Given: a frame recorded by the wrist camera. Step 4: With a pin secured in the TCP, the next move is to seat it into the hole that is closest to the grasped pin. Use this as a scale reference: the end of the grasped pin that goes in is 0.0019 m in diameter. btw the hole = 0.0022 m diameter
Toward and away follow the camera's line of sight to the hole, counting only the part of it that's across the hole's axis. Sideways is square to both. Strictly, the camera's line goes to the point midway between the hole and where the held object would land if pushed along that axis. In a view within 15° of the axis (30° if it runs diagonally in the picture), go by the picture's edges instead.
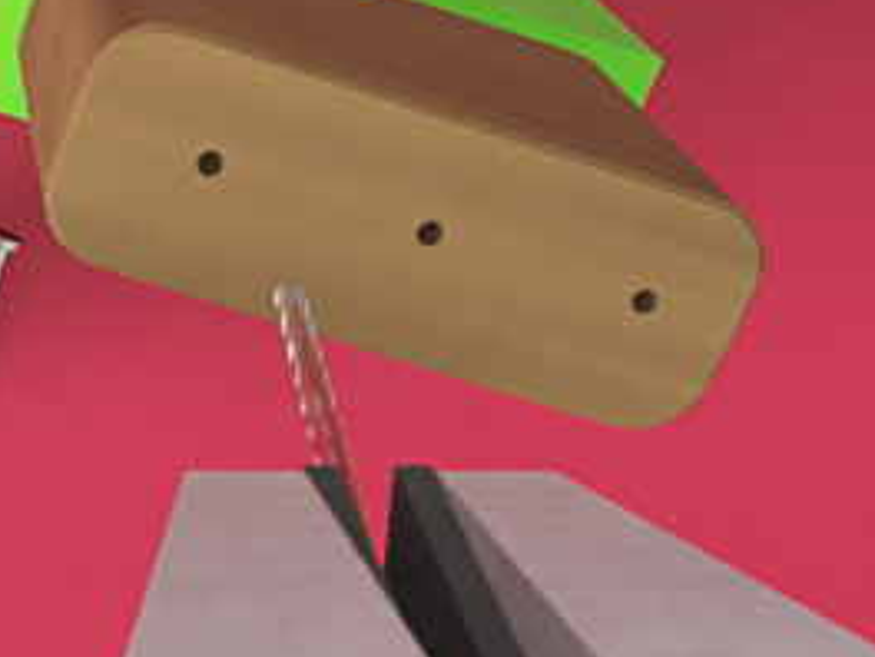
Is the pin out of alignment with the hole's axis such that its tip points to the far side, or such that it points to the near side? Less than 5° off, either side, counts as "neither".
neither

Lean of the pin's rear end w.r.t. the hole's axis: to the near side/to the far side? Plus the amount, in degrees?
3° to the near side

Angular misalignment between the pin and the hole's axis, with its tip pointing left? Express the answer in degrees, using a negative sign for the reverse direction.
-3

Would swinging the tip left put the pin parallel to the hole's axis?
Yes

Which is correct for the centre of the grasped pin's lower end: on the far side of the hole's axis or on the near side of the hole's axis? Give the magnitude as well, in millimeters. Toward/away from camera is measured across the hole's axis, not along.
3.6 mm to the near side

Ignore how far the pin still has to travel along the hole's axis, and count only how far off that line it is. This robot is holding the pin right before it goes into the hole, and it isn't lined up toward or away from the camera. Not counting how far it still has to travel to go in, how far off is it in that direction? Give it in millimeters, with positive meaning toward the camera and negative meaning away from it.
+3.6 mm

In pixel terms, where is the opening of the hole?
[209, 163]

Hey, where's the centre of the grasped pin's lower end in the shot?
[286, 281]

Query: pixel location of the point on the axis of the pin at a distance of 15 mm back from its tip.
[306, 360]

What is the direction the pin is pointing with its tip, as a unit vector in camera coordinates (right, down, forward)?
[0.07, -0.40, 0.92]

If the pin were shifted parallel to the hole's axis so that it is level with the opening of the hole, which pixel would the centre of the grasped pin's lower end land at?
[214, 115]
